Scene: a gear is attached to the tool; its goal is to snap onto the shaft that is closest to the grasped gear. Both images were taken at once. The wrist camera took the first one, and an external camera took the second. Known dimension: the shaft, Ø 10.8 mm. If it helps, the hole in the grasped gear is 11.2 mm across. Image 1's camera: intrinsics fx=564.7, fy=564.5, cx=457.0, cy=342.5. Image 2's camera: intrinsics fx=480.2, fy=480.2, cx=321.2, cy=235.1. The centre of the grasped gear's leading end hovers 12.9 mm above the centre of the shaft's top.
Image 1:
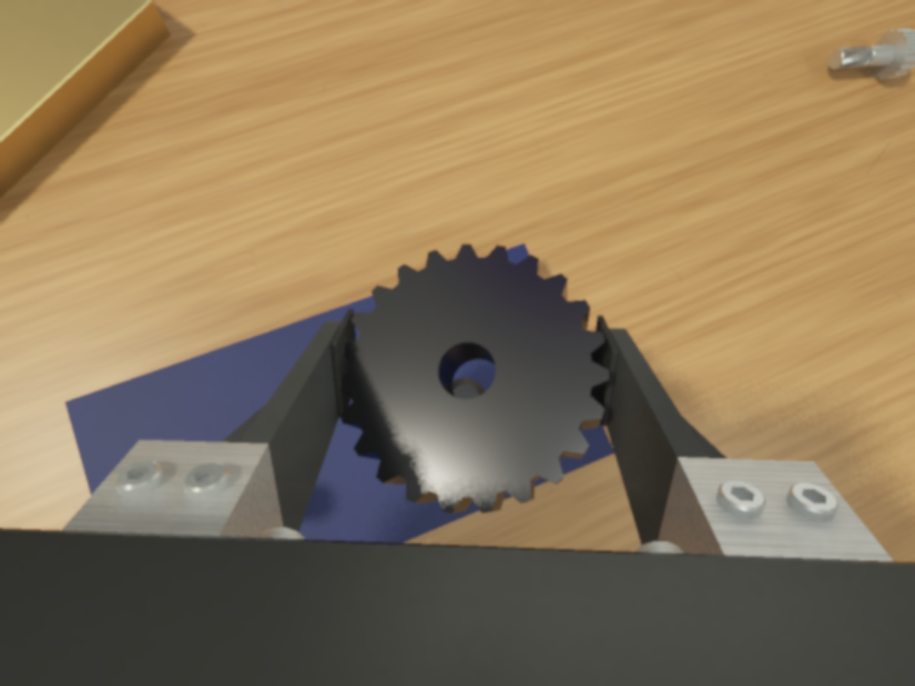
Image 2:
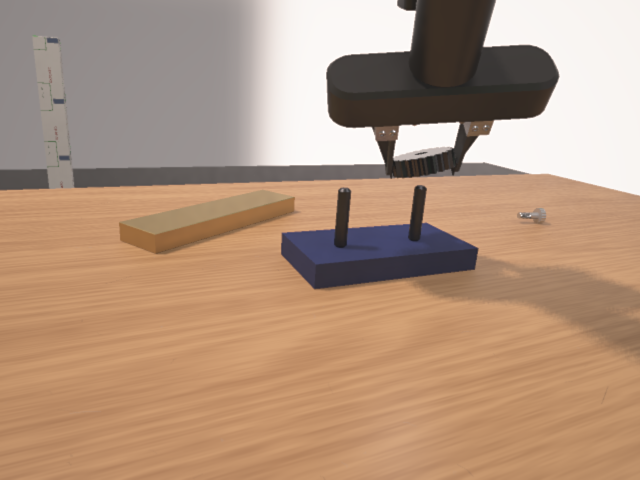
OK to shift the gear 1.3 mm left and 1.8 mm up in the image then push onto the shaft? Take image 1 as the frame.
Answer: Not yet. That move goes the wrong way. Tilt the gear's back end 16° right and 4° down in the image, pivoting on its leading end. Shift the gear 1.3 mm left and 1.8 mm down in the image. Then guide it straight on.

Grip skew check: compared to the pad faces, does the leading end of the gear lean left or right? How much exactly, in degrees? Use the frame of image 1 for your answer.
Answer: 9° right
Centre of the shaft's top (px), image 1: (465, 398)
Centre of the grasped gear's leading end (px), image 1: (477, 384)
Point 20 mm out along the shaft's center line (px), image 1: (476, 388)
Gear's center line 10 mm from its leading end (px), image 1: (470, 375)
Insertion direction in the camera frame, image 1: [-0.10, 0.20, 0.98]
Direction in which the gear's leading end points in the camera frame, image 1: [0.18, 0.25, 0.95]
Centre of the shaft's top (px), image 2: (420, 185)
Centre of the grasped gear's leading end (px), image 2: (423, 170)
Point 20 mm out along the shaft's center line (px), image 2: (424, 162)
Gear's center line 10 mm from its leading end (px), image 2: (422, 159)
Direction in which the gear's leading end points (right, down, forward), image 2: [0.21, 0.94, 0.26]
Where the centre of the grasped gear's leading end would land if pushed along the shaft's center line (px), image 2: (421, 185)
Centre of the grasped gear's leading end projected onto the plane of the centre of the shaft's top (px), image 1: (470, 391)
